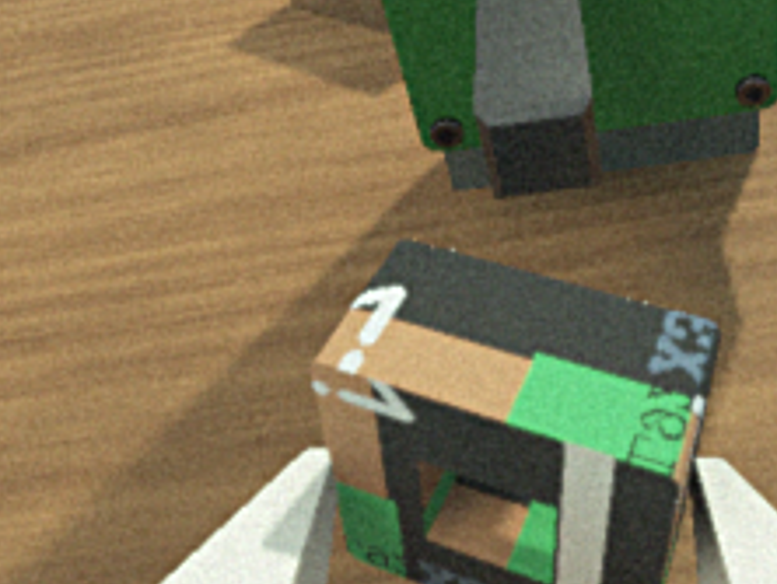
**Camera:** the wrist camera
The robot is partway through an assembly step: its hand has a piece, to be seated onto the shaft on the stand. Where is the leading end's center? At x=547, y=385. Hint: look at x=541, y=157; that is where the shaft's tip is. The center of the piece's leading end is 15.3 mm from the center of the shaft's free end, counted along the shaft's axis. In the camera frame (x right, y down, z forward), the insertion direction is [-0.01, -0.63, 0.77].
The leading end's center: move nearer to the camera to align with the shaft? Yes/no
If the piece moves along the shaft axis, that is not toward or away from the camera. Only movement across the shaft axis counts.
yes

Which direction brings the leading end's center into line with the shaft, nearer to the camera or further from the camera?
nearer

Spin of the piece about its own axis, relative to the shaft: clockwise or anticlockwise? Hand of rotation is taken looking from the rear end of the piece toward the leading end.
clockwise

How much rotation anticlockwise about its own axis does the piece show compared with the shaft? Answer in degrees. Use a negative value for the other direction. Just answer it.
-9

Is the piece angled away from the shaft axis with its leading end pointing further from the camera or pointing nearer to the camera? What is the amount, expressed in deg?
further, 2 degrees

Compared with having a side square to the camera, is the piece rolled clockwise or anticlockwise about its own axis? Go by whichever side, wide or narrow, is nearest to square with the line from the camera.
anticlockwise

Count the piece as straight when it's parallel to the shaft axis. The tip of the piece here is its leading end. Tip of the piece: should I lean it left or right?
Left.

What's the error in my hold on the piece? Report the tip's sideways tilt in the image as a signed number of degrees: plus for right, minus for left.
22°
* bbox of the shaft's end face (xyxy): [487, 113, 592, 197]
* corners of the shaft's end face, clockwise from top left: x=487, y=126, x=582, y=113, x=592, y=185, x=503, y=197
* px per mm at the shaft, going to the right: 10.0
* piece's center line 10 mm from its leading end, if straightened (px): x=552, y=475
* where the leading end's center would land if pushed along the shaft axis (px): x=541, y=273
